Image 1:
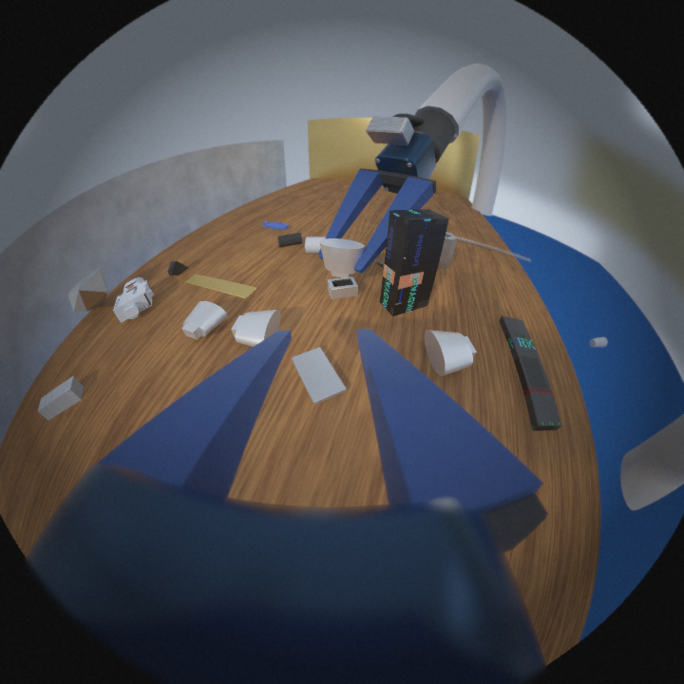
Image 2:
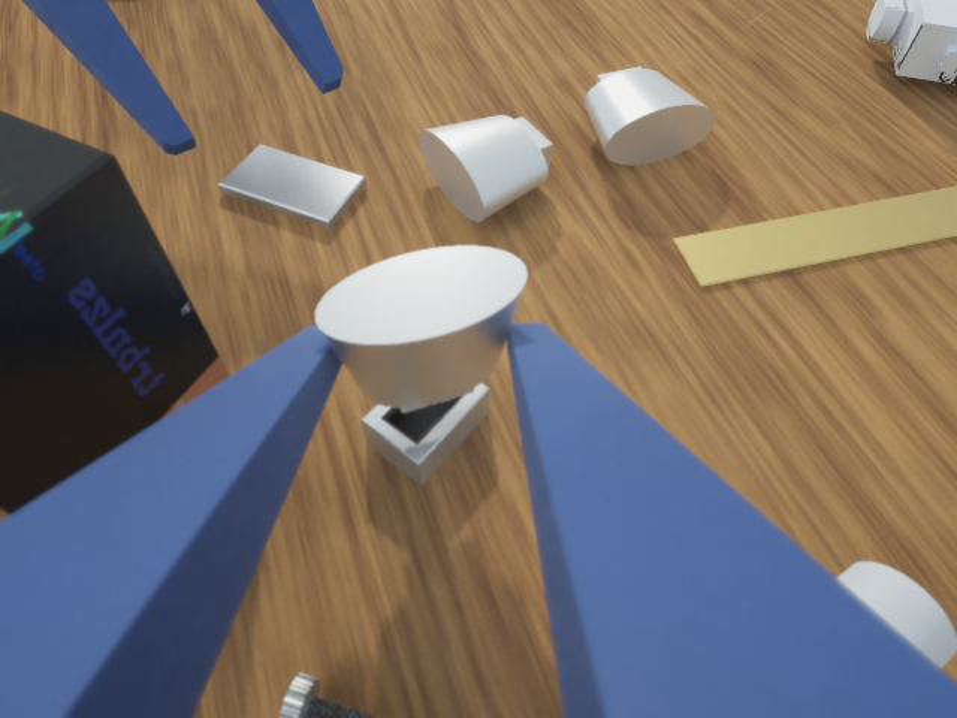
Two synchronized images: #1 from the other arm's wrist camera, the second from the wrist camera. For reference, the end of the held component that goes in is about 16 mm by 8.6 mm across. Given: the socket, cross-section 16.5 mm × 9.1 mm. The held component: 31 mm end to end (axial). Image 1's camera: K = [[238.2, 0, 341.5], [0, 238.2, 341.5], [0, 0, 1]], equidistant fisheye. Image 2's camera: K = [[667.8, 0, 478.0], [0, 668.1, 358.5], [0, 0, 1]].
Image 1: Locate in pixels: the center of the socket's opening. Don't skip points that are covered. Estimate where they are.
(342,282)
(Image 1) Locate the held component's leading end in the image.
(341,275)
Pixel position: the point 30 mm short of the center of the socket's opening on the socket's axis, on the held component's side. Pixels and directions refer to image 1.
(342,252)
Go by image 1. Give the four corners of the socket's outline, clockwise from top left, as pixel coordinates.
(332,281), (350,279), (352,284), (334,286)
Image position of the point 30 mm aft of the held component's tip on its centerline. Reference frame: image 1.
(341,244)
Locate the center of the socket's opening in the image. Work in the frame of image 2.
(426,403)
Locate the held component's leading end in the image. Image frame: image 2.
(432,387)
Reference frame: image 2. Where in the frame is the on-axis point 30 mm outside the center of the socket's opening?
(417,318)
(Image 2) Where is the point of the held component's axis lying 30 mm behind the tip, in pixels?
(424,295)
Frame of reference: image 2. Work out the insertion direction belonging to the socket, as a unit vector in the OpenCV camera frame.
[-0.01, 0.58, 0.81]
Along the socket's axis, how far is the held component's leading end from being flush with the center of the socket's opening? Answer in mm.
7.1 mm
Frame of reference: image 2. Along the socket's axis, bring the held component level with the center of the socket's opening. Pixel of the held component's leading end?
(434,405)
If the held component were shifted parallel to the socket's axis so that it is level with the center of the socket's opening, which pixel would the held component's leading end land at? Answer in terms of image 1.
(341,281)
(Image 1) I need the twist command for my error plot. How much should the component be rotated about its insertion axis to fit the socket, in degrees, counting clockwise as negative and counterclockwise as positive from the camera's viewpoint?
32°
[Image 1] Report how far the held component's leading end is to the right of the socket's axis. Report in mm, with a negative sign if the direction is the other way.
-1.2
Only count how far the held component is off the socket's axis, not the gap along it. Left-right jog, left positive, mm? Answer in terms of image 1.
-1.2 mm
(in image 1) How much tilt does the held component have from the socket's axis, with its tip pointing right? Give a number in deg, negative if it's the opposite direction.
0
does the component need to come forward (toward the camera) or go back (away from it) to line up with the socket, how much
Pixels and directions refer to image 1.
forward, 1.5 mm
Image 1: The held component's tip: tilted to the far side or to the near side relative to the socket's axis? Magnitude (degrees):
0 degrees
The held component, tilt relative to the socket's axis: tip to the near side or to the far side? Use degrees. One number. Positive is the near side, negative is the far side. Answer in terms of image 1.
0
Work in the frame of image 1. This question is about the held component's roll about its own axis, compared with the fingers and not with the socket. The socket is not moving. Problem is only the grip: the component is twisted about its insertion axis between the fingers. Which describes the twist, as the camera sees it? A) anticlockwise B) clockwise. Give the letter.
A
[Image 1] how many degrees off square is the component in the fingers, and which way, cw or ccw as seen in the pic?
18° ccw
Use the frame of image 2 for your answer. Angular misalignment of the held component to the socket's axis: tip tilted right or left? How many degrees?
0 degrees
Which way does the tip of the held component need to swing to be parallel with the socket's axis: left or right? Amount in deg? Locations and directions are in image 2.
0 degrees
